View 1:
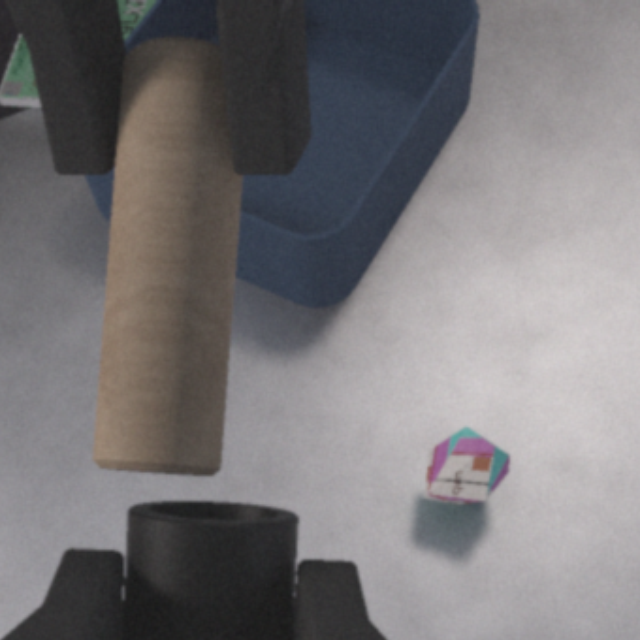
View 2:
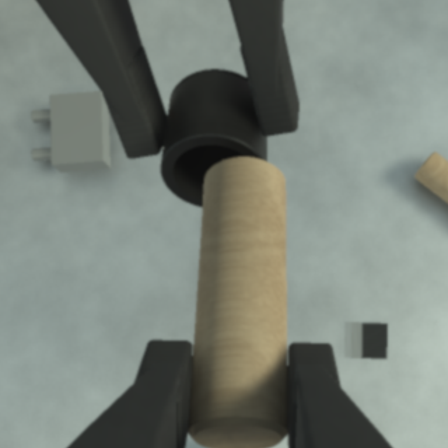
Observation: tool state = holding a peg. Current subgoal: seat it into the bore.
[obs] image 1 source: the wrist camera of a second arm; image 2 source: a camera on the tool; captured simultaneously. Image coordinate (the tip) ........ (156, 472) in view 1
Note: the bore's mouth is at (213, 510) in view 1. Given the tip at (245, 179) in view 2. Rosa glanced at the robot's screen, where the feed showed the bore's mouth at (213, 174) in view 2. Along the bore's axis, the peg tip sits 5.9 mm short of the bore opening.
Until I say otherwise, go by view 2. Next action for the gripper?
Tilt the peg's back end 6.4° toward the camera, pivoting on its tip. Shift the peg 8 mm left and 5 mm away from the camera. Then push it straight in.
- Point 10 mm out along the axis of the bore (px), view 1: (216, 447)
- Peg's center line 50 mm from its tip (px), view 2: (239, 372)
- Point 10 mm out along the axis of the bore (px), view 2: (211, 204)
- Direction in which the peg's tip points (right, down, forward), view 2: [-0.01, -0.86, 0.52]
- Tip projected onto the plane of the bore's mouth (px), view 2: (246, 162)
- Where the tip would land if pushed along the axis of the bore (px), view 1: (155, 510)
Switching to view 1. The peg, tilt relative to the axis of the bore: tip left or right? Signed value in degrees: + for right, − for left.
-1.7
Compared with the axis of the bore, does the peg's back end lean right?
Yes
